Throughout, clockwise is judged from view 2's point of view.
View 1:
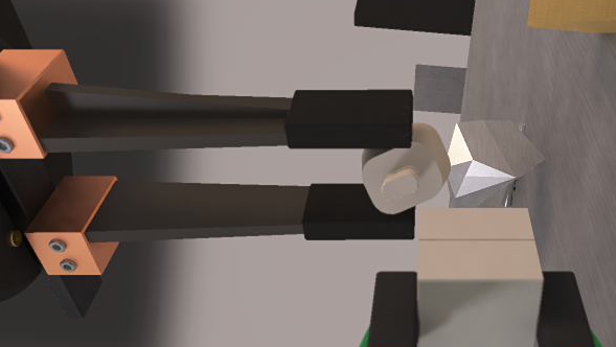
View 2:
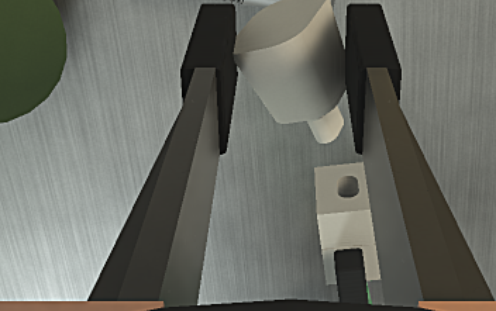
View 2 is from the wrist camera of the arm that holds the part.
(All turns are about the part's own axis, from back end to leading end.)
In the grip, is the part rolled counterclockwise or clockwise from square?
Clockwise

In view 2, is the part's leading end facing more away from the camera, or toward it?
Away
